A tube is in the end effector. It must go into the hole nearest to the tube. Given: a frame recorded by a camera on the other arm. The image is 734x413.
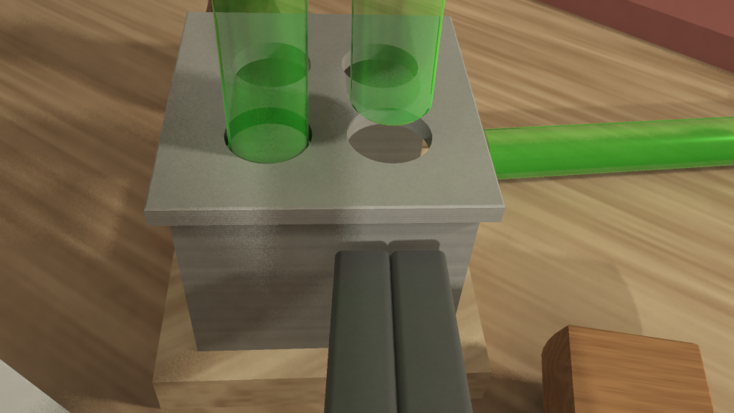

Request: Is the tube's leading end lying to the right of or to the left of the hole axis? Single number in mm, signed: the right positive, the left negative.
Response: -0.4

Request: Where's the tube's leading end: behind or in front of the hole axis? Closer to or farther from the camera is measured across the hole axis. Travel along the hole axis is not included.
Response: Behind

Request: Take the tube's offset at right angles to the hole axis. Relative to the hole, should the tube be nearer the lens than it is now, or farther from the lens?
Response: Nearer

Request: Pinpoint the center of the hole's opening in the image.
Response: (389, 134)

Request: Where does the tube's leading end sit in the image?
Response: (390, 102)

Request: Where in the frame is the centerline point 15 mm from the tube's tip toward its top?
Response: (395, 37)

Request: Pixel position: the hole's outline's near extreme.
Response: (386, 163)

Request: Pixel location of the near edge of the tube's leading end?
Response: (388, 125)

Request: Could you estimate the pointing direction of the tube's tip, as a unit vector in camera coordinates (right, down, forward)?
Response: [-0.03, 0.70, 0.71]

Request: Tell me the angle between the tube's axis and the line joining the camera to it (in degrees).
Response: 53 degrees

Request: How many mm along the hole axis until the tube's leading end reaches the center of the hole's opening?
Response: 7.6 mm

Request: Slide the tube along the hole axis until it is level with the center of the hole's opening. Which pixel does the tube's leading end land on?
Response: (387, 131)
